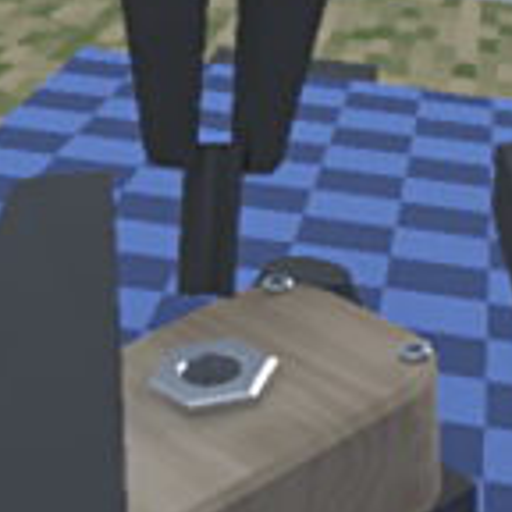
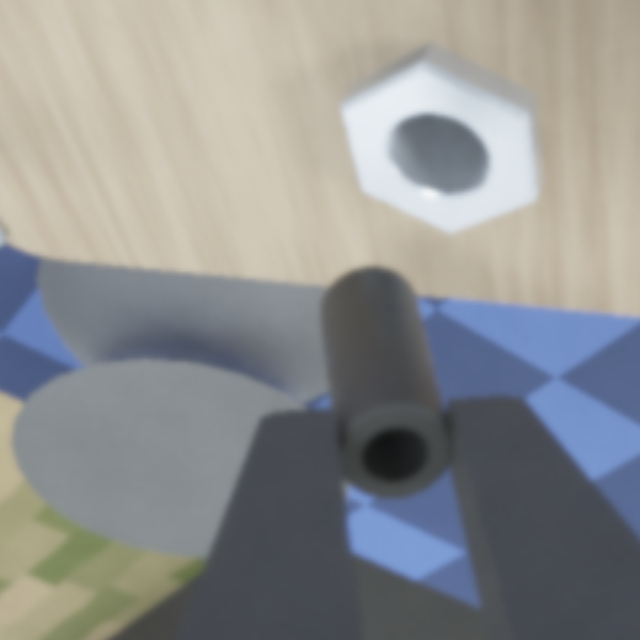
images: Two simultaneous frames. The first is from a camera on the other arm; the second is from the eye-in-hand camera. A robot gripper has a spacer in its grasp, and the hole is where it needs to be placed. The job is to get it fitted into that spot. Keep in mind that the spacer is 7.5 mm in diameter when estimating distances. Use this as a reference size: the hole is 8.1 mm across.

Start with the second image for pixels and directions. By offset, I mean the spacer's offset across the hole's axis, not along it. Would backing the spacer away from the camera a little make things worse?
Yes
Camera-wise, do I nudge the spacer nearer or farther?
nearer
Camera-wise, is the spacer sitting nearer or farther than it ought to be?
farther
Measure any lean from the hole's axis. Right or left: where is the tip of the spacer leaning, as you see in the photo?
left
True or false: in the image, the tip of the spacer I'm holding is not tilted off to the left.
False
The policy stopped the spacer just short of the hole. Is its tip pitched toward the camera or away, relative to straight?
Its tip is pitched away from the camera.
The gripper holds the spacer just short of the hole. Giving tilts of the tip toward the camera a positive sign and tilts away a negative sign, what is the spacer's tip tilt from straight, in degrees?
-28°
